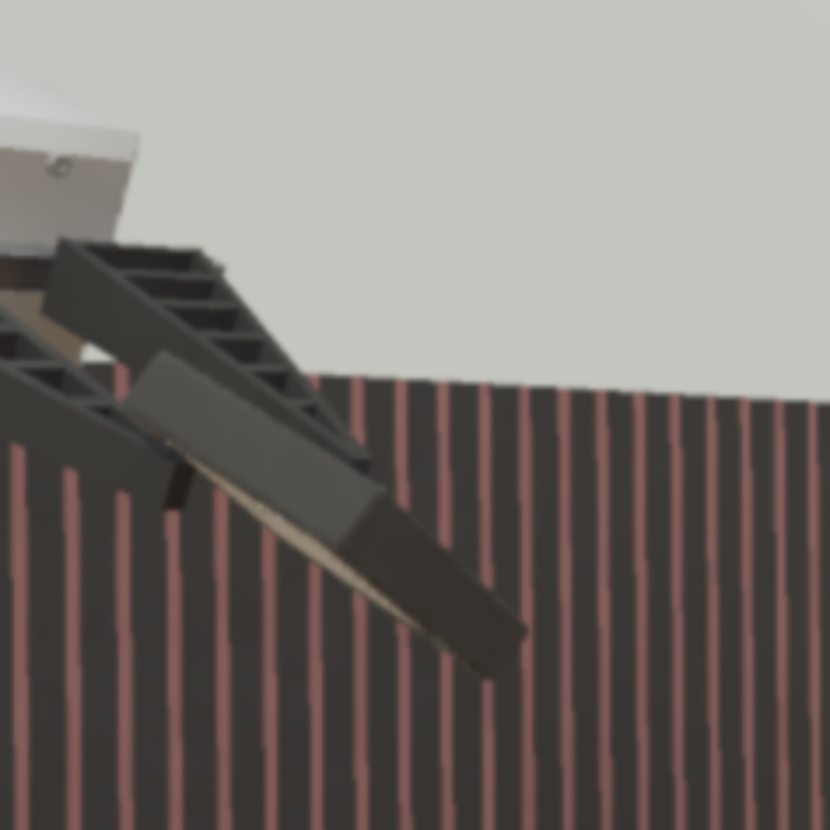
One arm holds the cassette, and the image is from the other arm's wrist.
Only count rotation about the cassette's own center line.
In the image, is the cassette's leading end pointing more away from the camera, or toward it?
toward
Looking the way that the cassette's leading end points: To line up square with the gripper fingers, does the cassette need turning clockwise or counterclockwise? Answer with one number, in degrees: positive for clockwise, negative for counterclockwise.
31
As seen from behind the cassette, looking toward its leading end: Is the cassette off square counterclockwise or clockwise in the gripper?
counterclockwise
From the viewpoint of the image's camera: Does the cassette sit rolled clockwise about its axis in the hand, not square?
yes
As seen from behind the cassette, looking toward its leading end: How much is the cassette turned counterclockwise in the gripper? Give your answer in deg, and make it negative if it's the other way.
31
